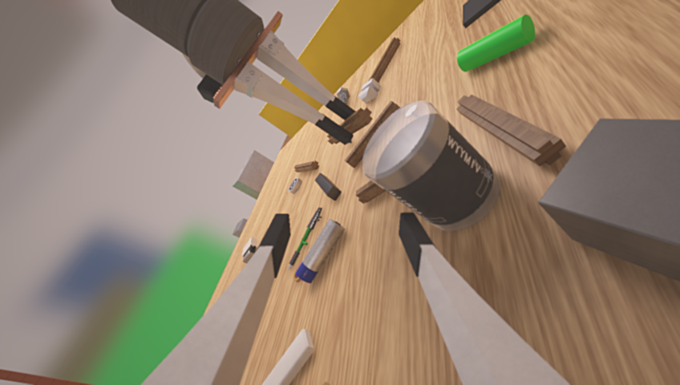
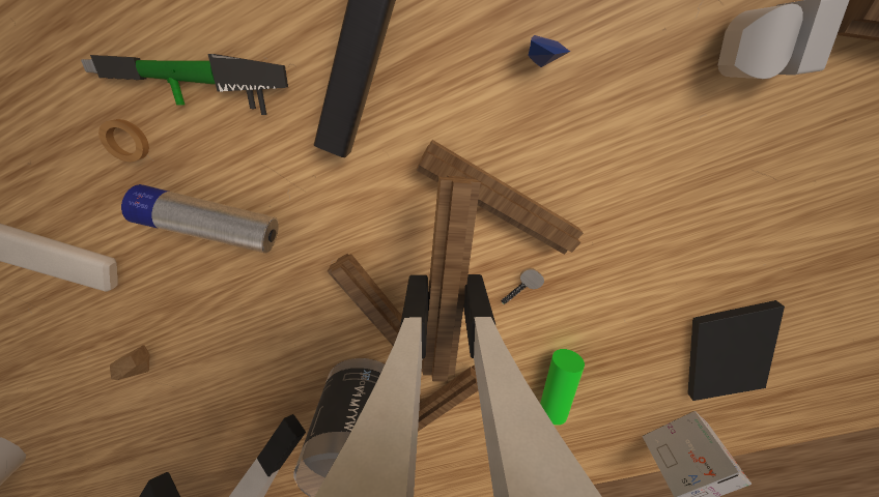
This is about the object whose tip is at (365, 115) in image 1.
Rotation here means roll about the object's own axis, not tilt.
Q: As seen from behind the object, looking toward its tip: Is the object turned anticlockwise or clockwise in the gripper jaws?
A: Anticlockwise
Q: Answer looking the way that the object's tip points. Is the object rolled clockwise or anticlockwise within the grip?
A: Anticlockwise
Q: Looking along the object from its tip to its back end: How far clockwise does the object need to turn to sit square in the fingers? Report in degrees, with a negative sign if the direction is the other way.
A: -7
